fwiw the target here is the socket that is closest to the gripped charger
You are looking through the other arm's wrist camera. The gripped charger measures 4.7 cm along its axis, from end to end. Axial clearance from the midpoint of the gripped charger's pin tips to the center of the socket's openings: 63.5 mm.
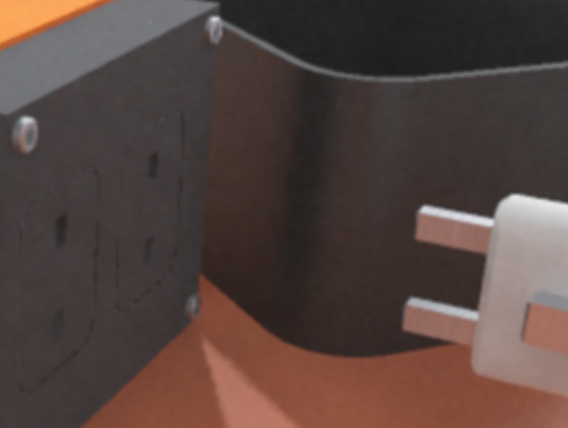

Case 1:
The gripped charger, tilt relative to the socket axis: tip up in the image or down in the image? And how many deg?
0 deg
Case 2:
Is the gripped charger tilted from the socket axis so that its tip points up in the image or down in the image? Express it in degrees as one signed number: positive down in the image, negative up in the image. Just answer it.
0
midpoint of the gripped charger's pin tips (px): [411, 268]
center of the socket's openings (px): [150, 210]
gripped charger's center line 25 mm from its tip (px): [526, 293]
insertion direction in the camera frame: [-0.88, -0.21, 0.42]
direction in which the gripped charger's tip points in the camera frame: [-0.88, -0.21, 0.42]
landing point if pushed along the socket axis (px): [150, 211]
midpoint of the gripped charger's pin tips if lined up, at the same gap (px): [411, 267]
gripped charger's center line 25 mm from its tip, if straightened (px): [526, 293]
